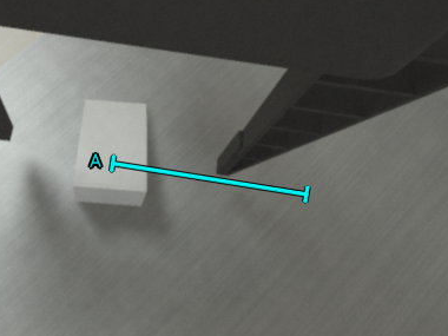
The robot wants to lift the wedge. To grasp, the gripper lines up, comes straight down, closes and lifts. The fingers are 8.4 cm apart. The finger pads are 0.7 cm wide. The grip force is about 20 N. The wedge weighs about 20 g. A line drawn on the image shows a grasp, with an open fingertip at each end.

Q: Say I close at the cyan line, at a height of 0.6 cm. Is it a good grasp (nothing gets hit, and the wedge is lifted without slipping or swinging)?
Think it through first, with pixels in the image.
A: Open fingertips: [112, 163] and [306, 194]
Way in: a finger hits the wedge at [108, 159].
Answer: No.
